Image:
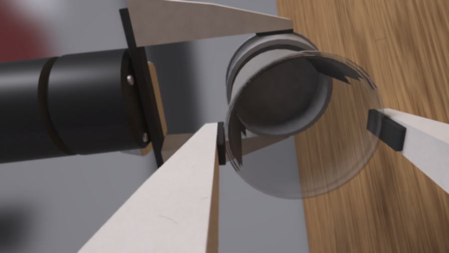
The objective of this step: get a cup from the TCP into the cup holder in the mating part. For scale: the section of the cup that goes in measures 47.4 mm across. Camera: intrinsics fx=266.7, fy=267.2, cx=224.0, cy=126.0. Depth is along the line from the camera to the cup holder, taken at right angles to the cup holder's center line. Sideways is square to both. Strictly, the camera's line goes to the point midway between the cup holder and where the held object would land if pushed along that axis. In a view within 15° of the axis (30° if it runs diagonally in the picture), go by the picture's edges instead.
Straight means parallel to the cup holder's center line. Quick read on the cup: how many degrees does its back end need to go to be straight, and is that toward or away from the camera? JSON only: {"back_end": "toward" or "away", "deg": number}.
{"back_end": "away", "deg": 4}
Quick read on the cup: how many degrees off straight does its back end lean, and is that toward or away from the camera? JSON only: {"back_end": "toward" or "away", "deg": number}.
{"back_end": "toward", "deg": 4}
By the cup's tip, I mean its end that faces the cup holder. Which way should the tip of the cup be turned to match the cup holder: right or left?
Right
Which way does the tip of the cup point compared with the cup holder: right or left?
Left
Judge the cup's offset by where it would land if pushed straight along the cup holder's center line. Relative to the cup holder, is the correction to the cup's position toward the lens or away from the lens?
Away from the lens
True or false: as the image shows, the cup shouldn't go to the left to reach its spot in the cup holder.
True
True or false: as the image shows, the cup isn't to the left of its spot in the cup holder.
False
